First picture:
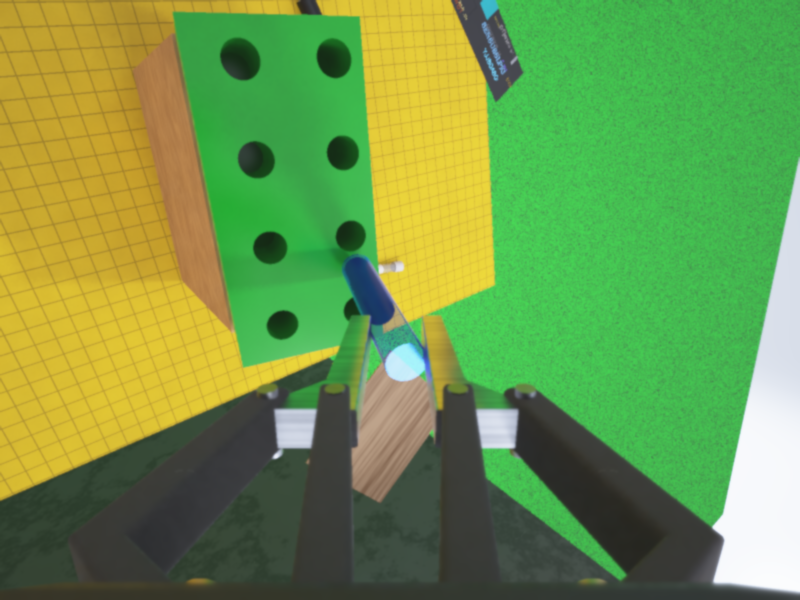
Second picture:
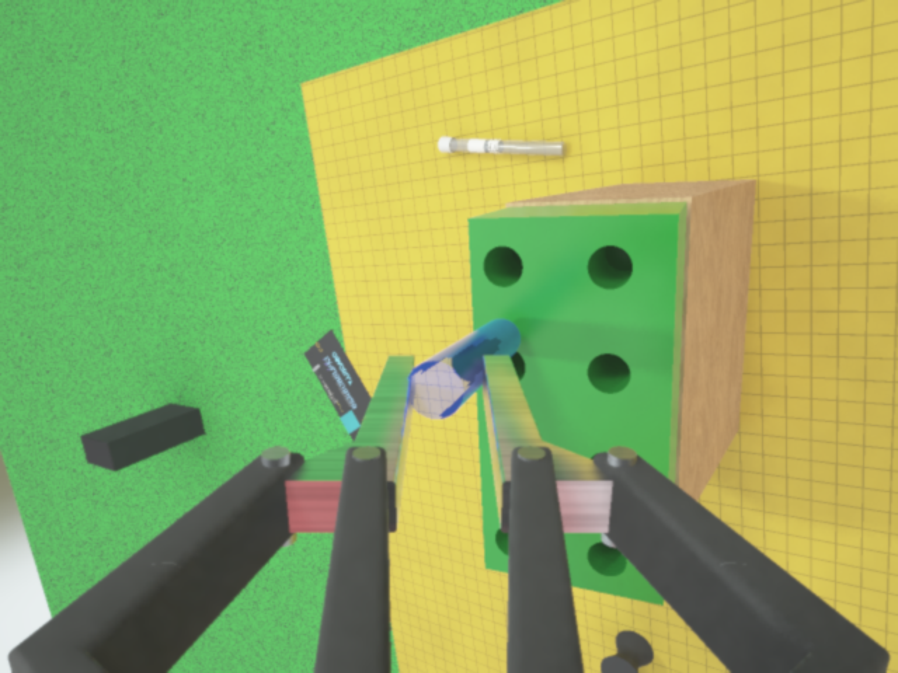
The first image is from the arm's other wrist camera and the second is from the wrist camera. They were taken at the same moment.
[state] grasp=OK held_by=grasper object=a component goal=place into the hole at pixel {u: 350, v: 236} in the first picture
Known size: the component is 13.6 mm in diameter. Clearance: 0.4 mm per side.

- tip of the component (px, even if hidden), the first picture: x=356, y=267
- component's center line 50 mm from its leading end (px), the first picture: x=384, y=320
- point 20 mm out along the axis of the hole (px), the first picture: x=365, y=245
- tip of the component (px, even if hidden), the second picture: x=501, y=338
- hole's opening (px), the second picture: x=506, y=366
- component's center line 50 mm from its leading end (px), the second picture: x=464, y=366
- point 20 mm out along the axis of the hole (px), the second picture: x=487, y=384
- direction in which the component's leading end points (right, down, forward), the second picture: [0.27, -0.15, 0.95]
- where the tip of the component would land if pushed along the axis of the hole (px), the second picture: x=508, y=332
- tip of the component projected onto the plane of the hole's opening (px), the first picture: x=351, y=263
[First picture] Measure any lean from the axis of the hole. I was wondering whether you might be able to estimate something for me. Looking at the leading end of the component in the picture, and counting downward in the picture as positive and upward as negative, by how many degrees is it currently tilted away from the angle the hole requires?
-7°
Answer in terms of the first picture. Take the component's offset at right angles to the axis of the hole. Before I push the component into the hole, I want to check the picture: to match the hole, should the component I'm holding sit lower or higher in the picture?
higher
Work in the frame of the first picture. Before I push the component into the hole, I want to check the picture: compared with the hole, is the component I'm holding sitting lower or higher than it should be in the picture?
lower
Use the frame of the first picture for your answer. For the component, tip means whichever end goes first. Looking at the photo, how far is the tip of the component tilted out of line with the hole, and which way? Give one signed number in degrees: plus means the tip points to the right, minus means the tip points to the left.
7°
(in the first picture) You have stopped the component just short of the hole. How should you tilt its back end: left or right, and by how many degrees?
Right, 7°
